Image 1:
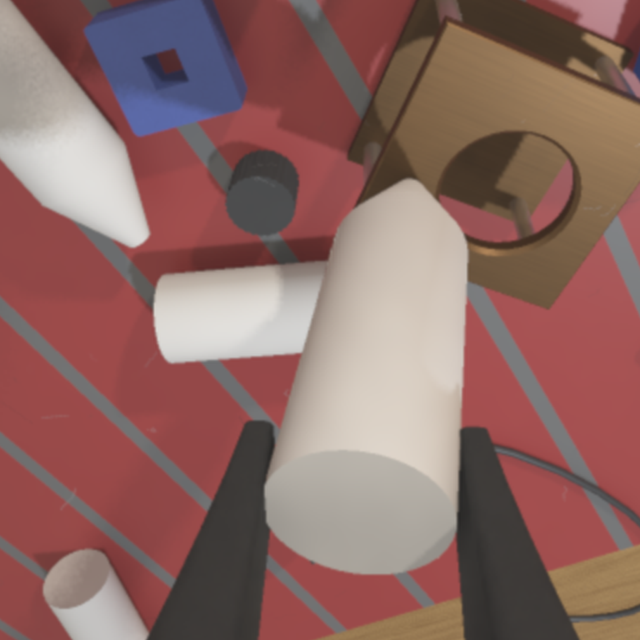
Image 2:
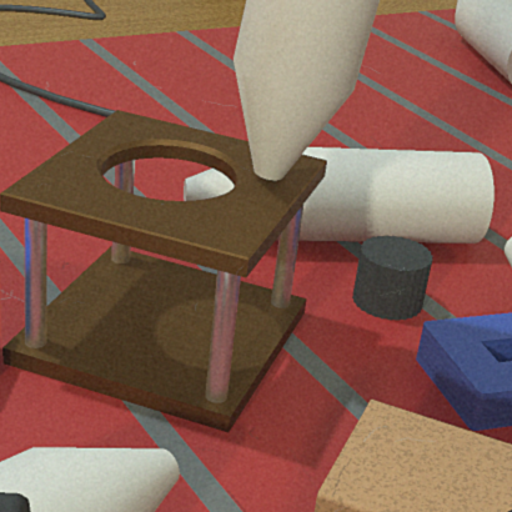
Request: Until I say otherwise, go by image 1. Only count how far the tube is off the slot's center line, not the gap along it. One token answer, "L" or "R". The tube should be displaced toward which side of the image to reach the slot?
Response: R
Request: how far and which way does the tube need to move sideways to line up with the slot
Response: 22 mm right
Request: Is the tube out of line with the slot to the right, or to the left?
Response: left
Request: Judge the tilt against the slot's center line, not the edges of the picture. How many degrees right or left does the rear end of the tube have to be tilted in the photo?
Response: 7° right.
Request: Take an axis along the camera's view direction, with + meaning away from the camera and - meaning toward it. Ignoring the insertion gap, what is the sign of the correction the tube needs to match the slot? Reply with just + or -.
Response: +
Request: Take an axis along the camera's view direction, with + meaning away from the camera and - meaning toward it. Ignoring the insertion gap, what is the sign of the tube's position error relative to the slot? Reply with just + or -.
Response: -
